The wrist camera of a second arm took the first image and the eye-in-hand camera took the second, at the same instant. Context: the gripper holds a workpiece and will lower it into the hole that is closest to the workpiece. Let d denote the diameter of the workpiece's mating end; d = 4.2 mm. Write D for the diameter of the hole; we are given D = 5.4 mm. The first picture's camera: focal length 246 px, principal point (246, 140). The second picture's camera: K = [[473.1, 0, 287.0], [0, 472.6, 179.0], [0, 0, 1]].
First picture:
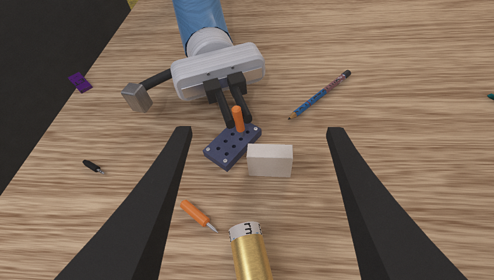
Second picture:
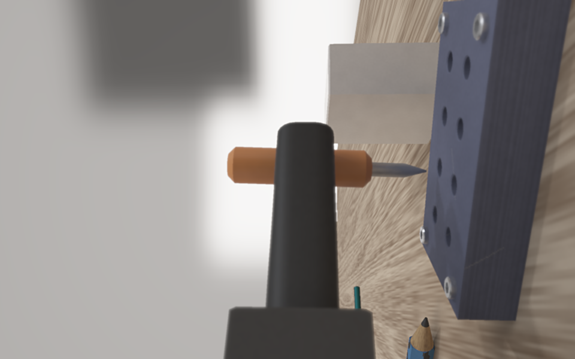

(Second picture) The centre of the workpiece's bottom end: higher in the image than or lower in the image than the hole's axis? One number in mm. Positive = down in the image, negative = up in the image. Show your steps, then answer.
Tip at (426, 171), hole at (439, 167)
Gap along the axis ≈ 3.0 mm
Pushed straight in, it lands at (437, 171)
Its miss has a component of 3.7 px down in the image
Scale that way ≈ 3.51 px/mm
Offset = 3.7 / 3.51 = 1.1 mm
=> +1.1
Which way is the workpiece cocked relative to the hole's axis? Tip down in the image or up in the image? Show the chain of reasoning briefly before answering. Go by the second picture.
Tip at (426, 171)
50 mm back along its center line: (252, 165)
If it were straight, that would be at (253, 170)
The difference has a component of 5.1 px up in the image
At about 3.43 px/mm, that's 5.1 / 3.43 = 1.5 mm
Its back end leans asin(1.5 / 50) = 2° that way, so its tip points down in the image
=> down
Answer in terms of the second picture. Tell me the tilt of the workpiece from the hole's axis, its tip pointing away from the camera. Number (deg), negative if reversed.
+2
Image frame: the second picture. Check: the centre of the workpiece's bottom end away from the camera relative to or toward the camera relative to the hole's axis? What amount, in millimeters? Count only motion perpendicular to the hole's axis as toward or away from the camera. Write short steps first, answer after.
The second picture: tip at (426, 171), hole at (439, 167)
The first picture: tip at (242, 137), hole at (240, 138)
Let g be the gap along the axis, d the offset away from the second picture's camera, and s the offset downward in the second picture
s ≈ 1.1 mm
In the second picture it looks 3.5 mm out along the axis: 0.97 g + 0.25 d = 3.5
In the first picture it looks 2.4 mm across the axis (right is positive): 0.88 d + 0.47 s = 2.4
Solving: g = 3.1 mm, d = 2.1 mm
=> 2.1 mm away
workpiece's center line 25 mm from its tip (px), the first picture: (239, 125)
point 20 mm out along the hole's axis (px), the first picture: (239, 129)
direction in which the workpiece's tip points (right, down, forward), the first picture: [0.12, 0.58, 0.81]
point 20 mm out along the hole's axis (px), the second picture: (367, 167)
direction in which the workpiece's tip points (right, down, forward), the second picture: [1.00, 0.03, -0.02]
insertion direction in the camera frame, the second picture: [1.00, 0.00, -0.05]
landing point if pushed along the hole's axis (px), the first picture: (242, 138)
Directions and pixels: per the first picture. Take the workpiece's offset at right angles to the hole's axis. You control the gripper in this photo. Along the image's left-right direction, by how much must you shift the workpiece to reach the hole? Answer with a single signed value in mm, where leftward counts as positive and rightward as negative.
+2.4 mm
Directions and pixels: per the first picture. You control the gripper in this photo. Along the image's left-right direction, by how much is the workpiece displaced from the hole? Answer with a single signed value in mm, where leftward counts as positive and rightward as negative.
-2.4 mm
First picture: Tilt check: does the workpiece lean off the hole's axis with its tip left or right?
right
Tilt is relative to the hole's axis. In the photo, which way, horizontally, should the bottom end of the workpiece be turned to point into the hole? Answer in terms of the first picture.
Left
